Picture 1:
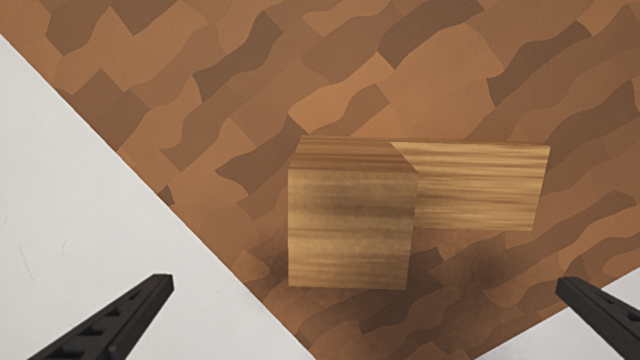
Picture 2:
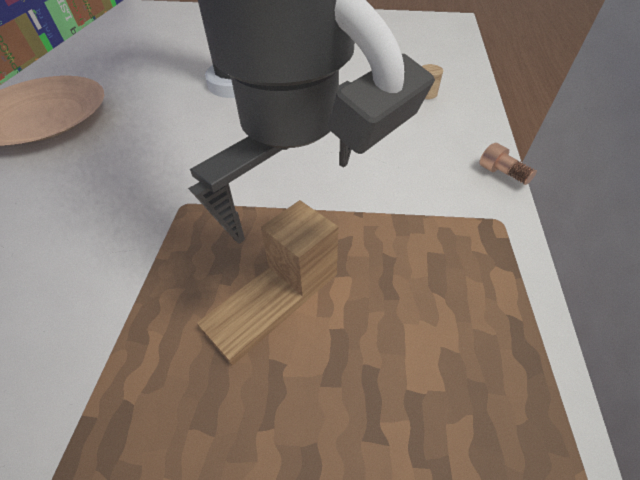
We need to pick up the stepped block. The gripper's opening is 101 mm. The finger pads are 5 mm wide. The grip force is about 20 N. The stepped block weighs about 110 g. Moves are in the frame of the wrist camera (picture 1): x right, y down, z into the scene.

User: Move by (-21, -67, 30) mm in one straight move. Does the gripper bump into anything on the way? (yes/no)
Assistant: no

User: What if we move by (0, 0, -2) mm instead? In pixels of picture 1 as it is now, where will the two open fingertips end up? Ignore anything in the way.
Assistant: (170, 284) and (561, 287)

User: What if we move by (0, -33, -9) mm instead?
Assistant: (157, 156) and (582, 157)

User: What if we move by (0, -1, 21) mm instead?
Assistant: (201, 258) and (510, 261)
